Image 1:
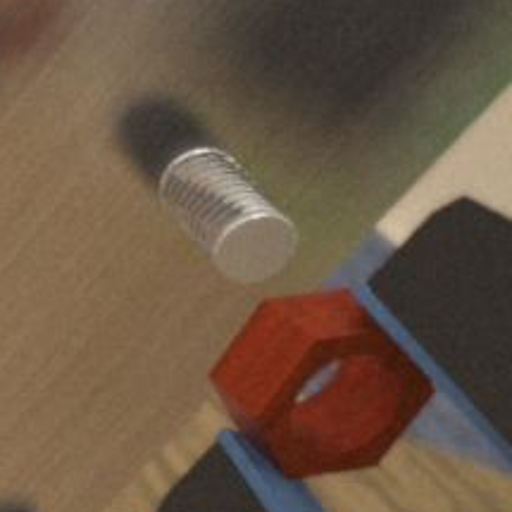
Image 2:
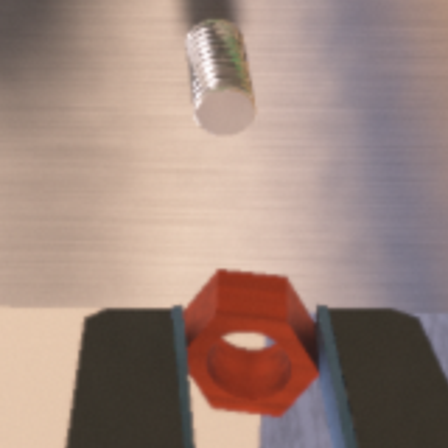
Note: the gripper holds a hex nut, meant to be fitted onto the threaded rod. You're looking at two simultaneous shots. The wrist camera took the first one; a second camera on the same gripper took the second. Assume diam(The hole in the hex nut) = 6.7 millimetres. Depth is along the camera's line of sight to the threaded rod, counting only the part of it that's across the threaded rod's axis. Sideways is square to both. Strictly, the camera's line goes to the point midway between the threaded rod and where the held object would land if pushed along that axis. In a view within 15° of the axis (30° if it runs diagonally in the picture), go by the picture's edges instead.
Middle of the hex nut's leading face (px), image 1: [290, 359]
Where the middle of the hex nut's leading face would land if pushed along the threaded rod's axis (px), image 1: [178, 220]
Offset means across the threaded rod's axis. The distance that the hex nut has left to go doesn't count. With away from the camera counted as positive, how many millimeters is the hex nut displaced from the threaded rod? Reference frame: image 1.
-5.9 mm
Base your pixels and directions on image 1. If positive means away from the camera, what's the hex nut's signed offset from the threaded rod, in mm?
-5.9 mm
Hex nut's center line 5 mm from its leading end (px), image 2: [248, 365]
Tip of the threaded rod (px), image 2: [225, 113]
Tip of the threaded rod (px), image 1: [256, 249]
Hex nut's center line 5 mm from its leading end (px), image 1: [345, 404]
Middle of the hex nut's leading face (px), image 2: [249, 316]
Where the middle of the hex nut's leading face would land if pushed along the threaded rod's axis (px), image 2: [228, 167]
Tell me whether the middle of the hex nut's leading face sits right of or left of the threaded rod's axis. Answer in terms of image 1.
Left
